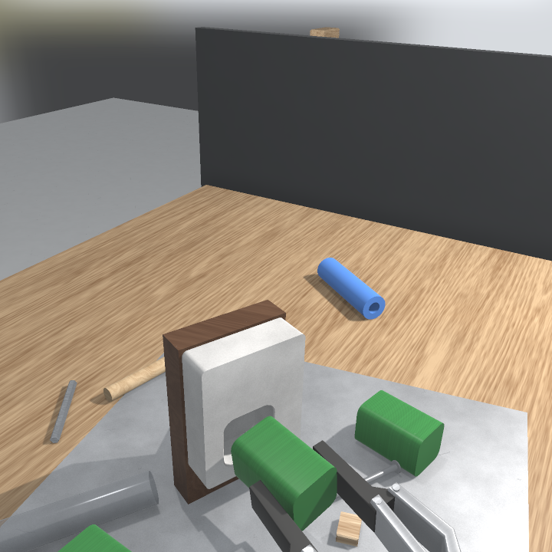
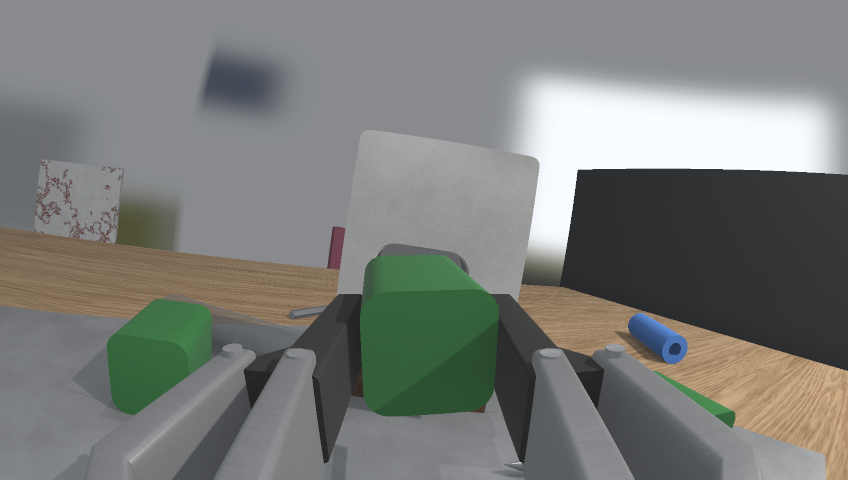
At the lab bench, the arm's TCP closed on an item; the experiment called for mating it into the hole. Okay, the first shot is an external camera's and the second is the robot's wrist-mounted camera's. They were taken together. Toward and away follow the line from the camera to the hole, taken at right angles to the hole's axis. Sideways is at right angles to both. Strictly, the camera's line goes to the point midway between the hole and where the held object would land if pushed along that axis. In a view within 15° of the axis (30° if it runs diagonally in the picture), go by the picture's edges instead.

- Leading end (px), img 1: (254, 446)
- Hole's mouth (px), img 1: (249, 436)
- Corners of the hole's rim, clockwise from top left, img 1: (223, 424), (274, 402), (273, 446), (224, 470)
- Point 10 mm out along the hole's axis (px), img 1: (257, 444)
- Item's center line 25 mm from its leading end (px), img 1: (278, 467)
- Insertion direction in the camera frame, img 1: [-0.58, -0.39, 0.72]
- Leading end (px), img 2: (410, 300)
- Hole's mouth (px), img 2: (416, 295)
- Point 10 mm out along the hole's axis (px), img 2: (416, 300)
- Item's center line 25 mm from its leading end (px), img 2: (417, 318)
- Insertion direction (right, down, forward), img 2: [-0.01, -0.06, 1.00]
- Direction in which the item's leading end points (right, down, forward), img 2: [-0.13, -0.12, 0.99]
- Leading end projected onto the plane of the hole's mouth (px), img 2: (411, 295)
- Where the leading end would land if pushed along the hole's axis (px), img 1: (246, 438)
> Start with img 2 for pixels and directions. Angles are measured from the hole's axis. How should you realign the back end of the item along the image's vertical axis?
Tilt it up
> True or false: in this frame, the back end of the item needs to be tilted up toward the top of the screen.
True
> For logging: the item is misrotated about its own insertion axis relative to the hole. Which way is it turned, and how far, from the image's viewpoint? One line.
counterclockwise 8.9 degrees
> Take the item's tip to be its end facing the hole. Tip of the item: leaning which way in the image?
Left
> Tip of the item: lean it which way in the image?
Right
